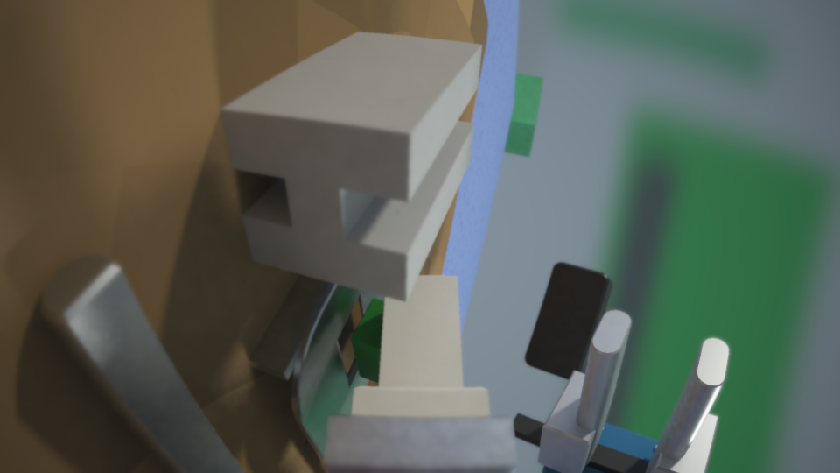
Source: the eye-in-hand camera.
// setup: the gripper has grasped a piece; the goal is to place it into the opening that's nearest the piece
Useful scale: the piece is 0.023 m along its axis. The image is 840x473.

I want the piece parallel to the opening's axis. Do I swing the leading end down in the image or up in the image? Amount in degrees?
down, 2°
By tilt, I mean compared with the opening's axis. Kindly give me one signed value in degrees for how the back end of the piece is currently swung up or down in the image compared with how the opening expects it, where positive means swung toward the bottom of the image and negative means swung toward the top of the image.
+2°
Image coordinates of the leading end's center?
[365, 338]
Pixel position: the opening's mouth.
[356, 338]
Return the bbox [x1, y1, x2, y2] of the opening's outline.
[340, 293, 370, 380]
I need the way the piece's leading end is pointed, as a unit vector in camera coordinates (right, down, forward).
[-0.94, -0.24, 0.25]
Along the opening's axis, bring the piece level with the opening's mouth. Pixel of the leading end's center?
[358, 336]
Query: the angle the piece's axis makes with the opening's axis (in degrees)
3°
